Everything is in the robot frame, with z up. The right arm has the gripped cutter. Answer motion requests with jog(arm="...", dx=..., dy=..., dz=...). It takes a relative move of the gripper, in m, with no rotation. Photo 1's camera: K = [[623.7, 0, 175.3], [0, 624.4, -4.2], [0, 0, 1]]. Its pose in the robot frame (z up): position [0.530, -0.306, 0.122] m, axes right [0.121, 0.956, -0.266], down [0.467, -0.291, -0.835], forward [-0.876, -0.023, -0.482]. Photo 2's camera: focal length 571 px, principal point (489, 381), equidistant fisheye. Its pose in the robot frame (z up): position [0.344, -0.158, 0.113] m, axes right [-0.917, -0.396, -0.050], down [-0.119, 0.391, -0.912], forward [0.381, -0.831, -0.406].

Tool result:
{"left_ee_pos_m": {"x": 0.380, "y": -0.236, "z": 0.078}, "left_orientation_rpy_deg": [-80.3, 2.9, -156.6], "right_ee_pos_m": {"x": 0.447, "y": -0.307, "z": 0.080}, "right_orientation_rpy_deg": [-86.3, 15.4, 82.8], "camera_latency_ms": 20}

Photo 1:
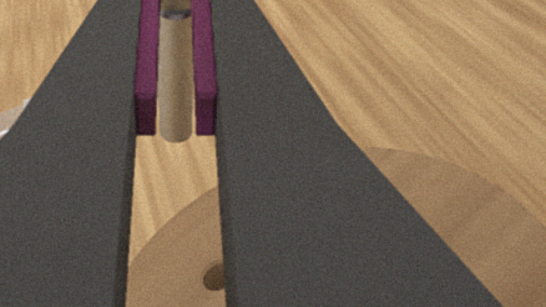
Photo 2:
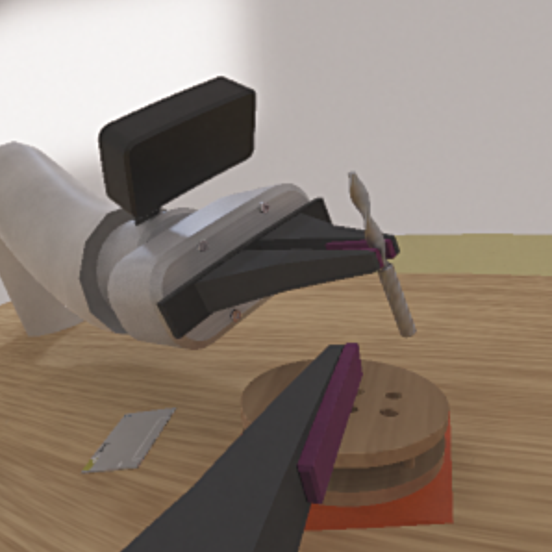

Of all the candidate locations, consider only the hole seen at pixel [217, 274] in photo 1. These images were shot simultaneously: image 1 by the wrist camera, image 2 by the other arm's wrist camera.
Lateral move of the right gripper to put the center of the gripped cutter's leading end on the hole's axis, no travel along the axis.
jog(arm="right", dx=0.006, dy=-0.003, dz=0.001)
